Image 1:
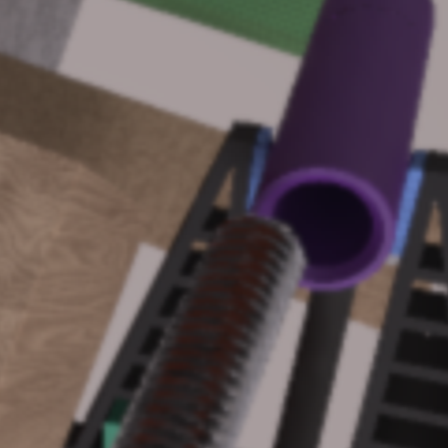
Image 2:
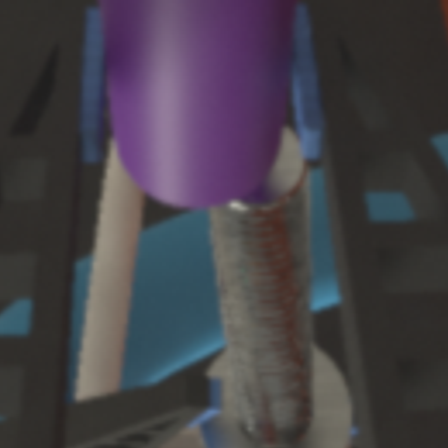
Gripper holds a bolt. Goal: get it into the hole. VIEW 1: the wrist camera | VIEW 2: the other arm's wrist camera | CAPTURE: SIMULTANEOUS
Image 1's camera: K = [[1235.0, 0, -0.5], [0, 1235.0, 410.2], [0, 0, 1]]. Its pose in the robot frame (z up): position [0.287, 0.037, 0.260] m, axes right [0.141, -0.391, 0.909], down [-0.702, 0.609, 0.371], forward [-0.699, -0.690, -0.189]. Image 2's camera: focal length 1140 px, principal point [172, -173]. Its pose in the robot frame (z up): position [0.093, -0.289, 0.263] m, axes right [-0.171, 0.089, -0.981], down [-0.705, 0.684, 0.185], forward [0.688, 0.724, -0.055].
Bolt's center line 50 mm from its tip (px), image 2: [267, 319]
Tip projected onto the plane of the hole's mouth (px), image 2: [257, 125]
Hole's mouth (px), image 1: [319, 231]
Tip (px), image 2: [255, 159]
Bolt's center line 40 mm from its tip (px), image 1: [183, 424]
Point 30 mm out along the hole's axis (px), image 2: [198, 223]
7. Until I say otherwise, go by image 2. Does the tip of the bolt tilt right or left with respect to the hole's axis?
Left
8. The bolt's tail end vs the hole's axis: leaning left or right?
Right
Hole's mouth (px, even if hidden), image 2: [198, 129]
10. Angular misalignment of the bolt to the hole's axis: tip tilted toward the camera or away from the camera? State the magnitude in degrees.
Away, 4.9°
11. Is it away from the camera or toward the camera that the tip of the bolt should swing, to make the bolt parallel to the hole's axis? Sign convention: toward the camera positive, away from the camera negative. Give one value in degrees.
4.9
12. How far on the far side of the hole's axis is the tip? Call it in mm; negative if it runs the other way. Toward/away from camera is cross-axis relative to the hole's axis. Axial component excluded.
1.1
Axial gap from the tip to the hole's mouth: 10.1 mm
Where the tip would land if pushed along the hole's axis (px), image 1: [268, 219]
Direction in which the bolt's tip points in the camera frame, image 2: [-0.09, -0.76, -0.65]
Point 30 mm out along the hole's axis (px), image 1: [290, 339]
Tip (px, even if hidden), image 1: [257, 252]
